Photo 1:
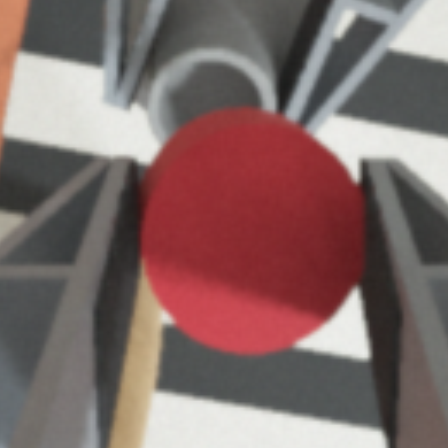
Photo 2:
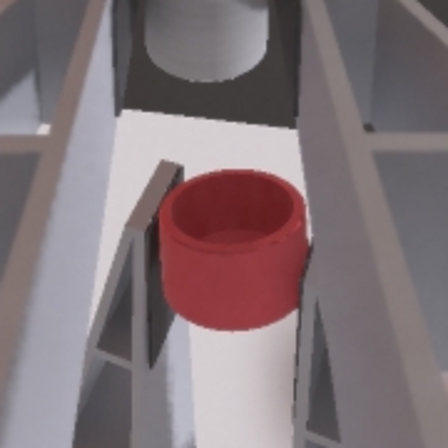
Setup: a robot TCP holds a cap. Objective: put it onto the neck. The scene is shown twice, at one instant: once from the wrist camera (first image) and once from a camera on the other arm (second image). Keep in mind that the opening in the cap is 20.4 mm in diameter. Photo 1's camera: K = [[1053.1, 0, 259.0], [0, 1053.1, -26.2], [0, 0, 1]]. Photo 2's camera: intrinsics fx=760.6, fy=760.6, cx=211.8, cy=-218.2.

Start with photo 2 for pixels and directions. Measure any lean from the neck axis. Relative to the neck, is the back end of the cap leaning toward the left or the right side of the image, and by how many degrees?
Toward the right side, 4 degrees

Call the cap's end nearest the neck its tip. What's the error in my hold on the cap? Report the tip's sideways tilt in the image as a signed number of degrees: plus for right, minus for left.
-4°

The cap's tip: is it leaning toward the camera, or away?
away

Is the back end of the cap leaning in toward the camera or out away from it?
toward

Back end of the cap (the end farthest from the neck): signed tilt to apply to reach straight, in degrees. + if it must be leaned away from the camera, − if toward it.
17°

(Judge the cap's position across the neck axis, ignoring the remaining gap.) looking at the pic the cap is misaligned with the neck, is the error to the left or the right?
to the right

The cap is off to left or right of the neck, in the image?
Right

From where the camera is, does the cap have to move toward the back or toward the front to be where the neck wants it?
back

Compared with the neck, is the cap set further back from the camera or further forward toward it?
Further forward

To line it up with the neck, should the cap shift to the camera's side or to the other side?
the other side
